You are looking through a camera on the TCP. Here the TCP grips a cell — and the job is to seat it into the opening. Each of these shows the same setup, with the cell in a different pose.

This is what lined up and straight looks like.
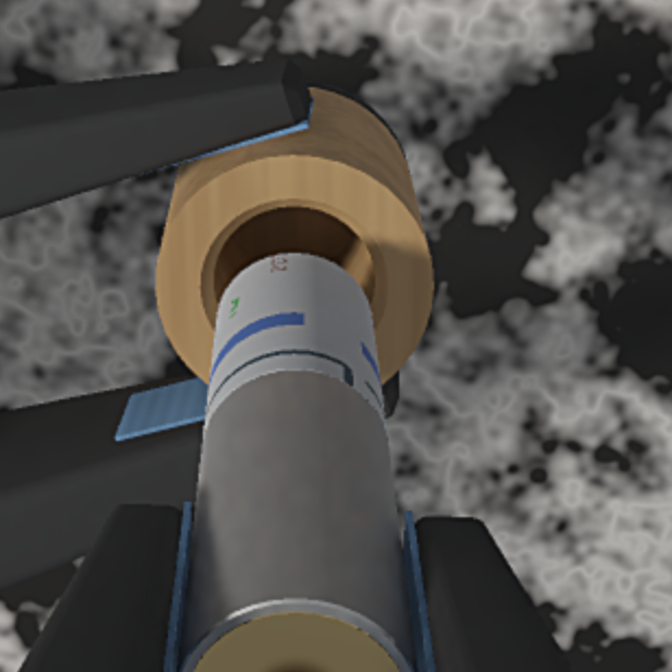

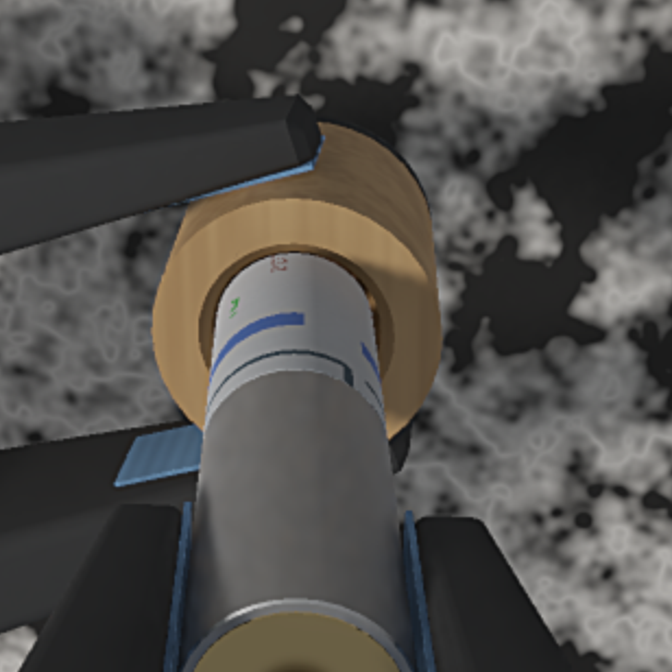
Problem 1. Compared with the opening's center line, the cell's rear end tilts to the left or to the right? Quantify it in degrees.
3 degrees right
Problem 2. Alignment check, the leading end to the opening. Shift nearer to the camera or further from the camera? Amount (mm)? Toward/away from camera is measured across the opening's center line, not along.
2.4 mm further
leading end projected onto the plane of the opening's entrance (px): [295, 317]
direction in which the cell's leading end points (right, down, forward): [0.03, -0.25, 0.97]
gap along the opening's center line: 2.1 mm

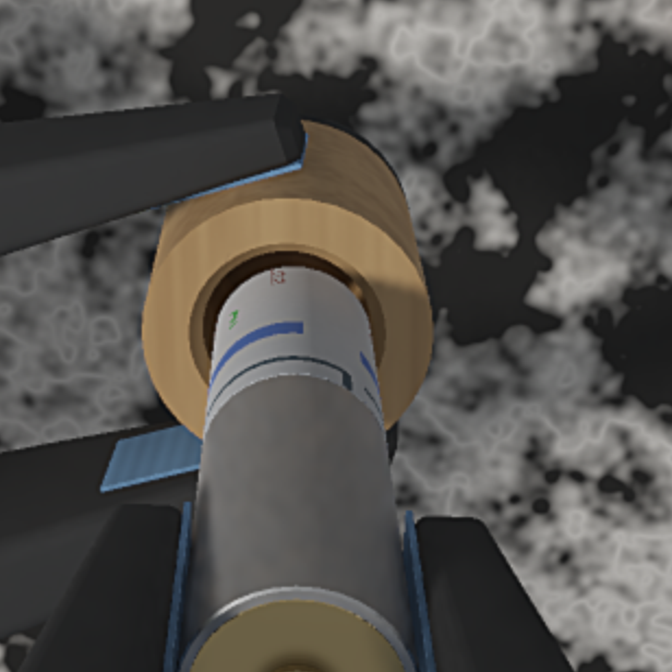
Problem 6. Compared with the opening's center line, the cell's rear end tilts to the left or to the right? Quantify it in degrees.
0 degrees
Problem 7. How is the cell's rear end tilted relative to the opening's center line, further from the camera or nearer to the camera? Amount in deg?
2 degrees nearer
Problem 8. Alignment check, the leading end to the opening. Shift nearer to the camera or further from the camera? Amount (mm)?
0.3 mm further
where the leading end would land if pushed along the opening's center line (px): [293, 333]
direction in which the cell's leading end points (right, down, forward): [0.03, -0.21, 0.98]
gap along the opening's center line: 1.6 mm

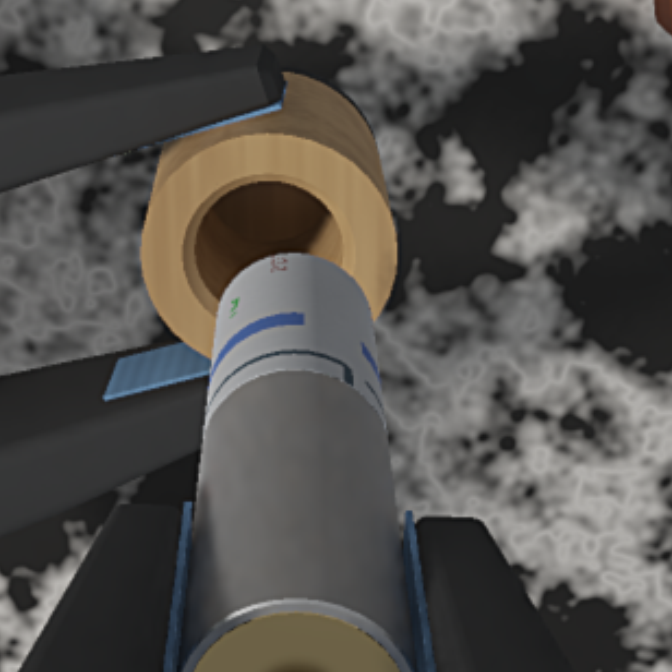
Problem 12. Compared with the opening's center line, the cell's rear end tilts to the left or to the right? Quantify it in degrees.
1 degree left
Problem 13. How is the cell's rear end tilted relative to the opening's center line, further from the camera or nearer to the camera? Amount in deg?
0 degrees
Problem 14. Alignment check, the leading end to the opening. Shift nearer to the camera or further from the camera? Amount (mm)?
2.2 mm further
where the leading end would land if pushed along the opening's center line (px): [292, 240]
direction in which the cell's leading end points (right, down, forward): [0.03, -0.25, 0.97]
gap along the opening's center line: 25.5 mm

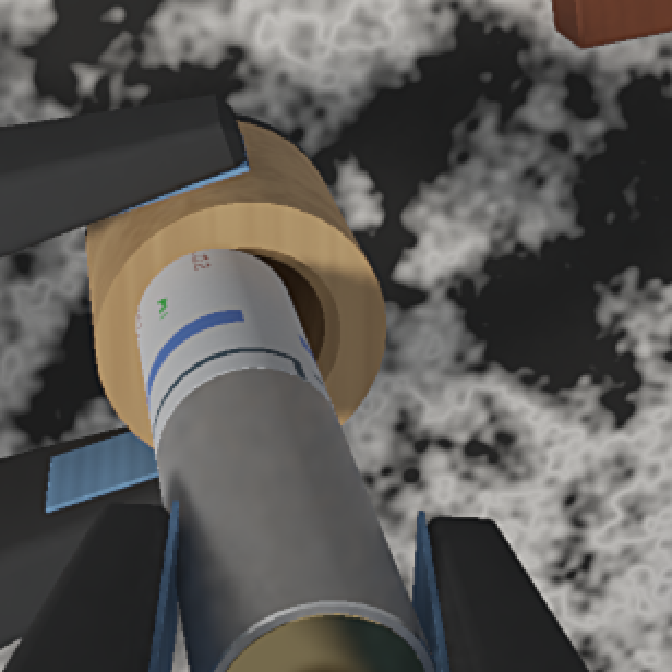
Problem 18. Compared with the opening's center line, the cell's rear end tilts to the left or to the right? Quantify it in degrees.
0 degrees
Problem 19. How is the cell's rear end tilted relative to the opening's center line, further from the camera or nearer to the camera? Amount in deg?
0 degrees
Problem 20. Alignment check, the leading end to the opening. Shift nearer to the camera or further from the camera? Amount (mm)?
3.6 mm further
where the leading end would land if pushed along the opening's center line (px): [214, 319]
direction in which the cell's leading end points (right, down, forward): [-0.14, -0.27, 0.95]
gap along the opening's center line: 0.2 mm

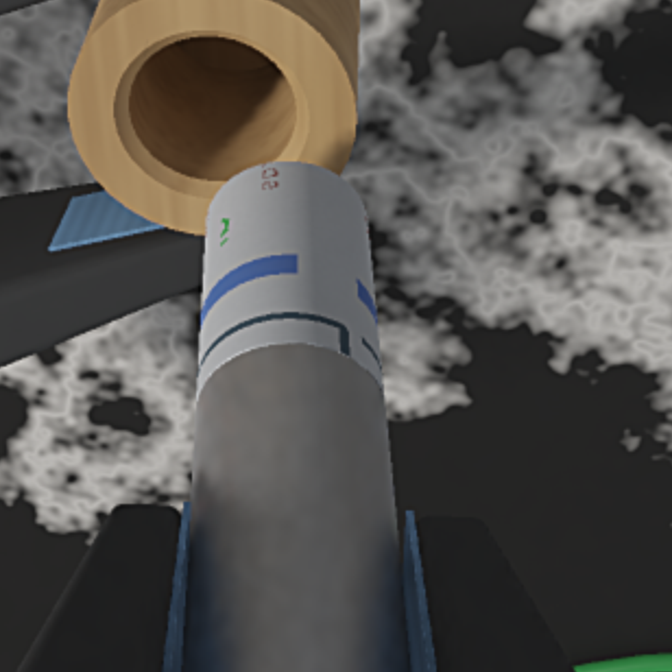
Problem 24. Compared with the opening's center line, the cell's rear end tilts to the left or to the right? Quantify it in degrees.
5 degrees right
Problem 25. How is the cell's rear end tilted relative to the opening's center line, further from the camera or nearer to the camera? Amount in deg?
2 degrees further
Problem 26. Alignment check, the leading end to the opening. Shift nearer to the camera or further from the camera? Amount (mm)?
5.2 mm nearer
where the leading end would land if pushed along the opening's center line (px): [292, 166]
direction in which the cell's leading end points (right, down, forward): [0.01, -0.52, 0.85]
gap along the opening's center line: 12.0 mm

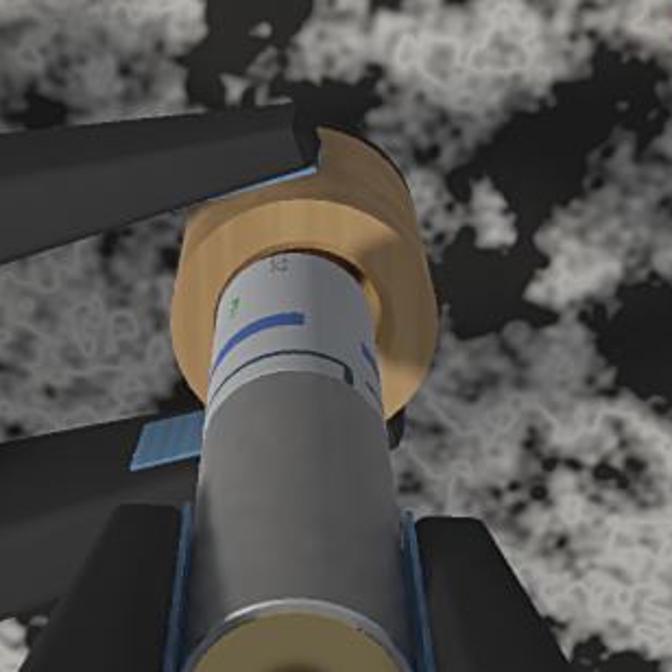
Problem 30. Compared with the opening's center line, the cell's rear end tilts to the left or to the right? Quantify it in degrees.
0 degrees
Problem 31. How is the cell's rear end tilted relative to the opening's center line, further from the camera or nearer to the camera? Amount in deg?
0 degrees
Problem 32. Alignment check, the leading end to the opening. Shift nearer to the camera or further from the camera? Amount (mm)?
7.7 mm further
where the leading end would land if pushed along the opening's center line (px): [294, 270]
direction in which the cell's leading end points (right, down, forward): [0.03, -0.25, 0.97]
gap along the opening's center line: 15.9 mm

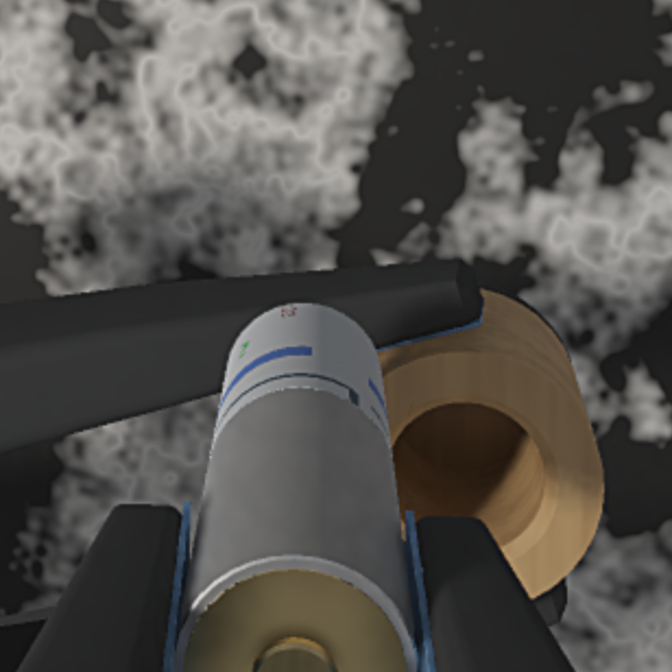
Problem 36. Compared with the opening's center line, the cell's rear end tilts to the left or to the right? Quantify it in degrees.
4 degrees right
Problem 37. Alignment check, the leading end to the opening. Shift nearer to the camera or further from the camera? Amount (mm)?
16.9 mm further
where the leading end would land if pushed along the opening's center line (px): [313, 339]
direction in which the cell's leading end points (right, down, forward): [0.05, -0.11, 0.99]
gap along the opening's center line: 14.6 mm
